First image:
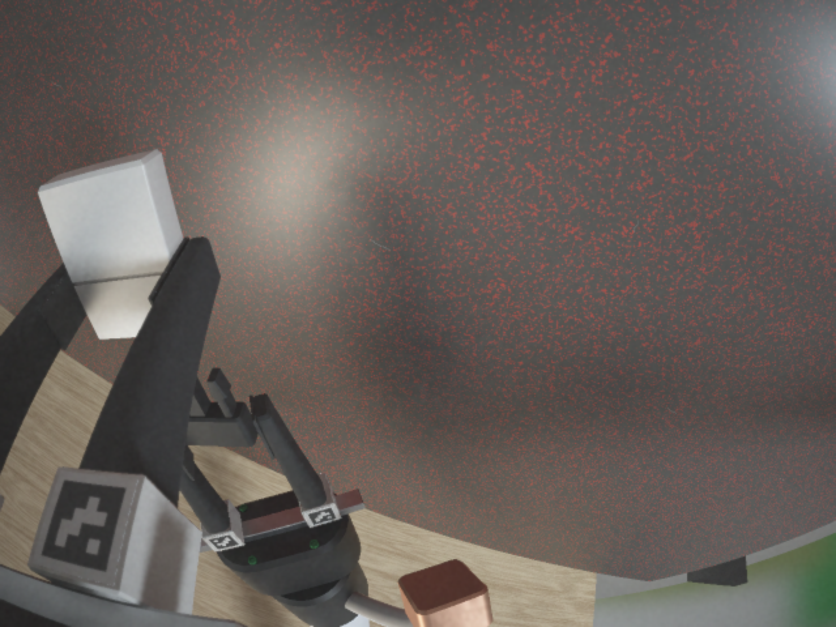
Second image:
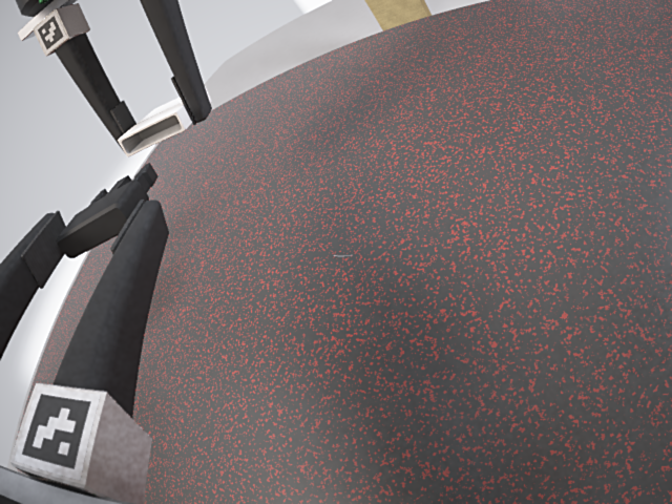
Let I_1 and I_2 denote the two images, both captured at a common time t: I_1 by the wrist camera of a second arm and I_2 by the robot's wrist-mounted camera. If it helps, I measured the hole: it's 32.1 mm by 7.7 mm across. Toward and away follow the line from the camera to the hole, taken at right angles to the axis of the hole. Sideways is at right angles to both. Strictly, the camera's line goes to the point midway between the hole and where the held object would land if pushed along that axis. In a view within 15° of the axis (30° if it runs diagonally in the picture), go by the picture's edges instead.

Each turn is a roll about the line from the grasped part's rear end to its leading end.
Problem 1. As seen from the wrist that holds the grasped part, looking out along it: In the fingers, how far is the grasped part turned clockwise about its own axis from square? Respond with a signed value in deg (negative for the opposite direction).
-19
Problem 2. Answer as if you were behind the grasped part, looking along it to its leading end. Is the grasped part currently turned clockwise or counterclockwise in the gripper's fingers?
counterclockwise
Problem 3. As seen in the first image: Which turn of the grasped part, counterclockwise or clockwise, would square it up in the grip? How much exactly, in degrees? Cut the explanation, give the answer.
counterclockwise, 19°
